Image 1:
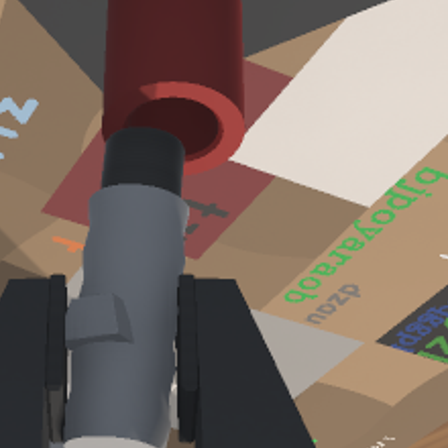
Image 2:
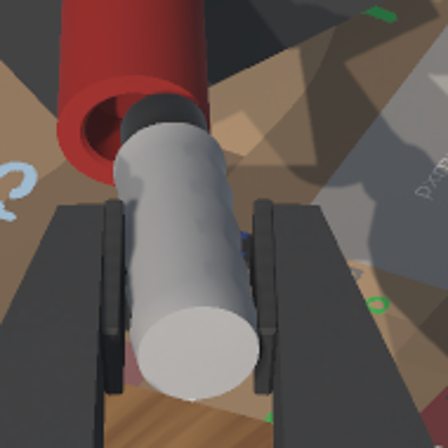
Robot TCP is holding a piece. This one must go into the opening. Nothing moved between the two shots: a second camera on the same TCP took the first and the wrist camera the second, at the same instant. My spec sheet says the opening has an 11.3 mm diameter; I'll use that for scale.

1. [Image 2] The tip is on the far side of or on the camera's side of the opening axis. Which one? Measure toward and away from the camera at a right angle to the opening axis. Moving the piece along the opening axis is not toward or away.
camera's side

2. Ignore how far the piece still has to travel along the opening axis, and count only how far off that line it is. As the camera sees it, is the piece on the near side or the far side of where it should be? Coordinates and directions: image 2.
the near side

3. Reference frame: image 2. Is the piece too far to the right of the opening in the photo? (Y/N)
Y

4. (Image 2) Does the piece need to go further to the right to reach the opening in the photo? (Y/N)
N

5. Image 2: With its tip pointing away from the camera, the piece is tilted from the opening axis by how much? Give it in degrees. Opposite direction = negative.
+10.8

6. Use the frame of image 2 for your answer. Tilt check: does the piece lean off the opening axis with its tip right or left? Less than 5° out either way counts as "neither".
neither

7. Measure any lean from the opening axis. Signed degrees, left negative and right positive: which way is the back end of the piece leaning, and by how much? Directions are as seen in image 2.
+3.8°
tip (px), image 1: (145, 146)
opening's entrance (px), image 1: (173, 131)
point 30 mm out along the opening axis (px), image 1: (170, 337)
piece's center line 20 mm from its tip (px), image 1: (130, 293)
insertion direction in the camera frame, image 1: [0.03, -0.86, 0.52]
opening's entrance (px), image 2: (133, 133)
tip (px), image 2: (163, 128)
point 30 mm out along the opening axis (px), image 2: (135, 335)
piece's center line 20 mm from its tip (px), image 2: (179, 231)
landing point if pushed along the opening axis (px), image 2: (163, 122)
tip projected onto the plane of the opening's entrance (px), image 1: (145, 139)

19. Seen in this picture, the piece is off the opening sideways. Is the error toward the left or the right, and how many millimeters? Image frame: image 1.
Toward the left, 3.4 mm
